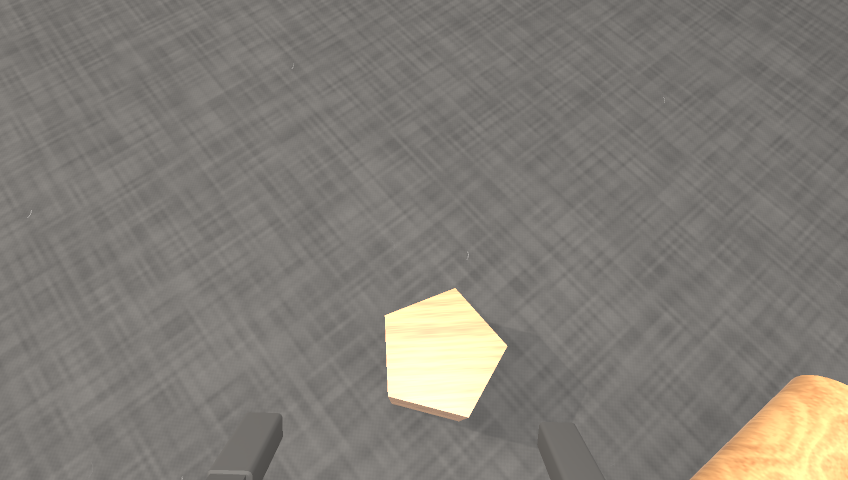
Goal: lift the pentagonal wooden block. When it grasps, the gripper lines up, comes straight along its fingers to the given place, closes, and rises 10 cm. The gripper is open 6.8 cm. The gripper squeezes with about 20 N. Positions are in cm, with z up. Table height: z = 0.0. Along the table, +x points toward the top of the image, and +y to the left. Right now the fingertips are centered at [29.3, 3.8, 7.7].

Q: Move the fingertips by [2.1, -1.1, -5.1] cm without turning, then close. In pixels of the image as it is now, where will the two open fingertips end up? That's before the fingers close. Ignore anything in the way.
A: [351, 370] and [526, 376]

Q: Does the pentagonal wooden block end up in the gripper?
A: Yes.
